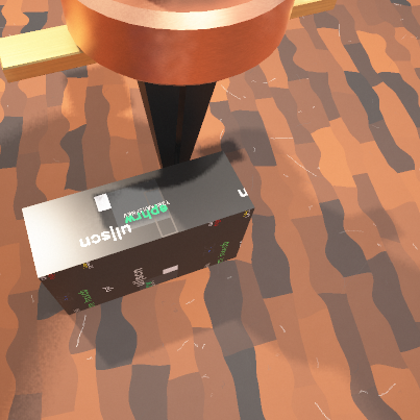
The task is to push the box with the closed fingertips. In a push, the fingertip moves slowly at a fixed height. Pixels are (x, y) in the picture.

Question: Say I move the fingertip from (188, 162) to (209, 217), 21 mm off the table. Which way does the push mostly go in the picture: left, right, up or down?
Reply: down

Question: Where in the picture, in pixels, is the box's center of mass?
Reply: (142, 236)

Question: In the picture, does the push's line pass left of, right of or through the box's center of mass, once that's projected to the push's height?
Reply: Right of it

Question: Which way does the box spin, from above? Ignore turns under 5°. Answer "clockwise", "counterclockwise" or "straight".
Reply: clockwise
